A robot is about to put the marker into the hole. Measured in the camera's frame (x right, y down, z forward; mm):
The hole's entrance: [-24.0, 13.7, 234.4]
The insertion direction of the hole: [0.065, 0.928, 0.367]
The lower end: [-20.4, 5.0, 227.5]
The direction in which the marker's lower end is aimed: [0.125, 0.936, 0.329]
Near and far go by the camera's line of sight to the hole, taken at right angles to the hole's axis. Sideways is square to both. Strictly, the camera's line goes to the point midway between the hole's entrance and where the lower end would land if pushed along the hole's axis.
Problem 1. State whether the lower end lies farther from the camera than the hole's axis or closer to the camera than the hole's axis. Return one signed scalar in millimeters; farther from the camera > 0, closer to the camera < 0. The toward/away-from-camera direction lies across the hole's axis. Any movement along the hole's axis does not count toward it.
-3.7
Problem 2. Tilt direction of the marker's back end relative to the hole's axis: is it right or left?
Left
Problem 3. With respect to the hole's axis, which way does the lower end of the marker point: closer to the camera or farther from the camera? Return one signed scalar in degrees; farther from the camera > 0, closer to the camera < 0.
-3
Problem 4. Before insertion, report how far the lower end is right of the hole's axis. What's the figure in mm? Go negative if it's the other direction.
3.8
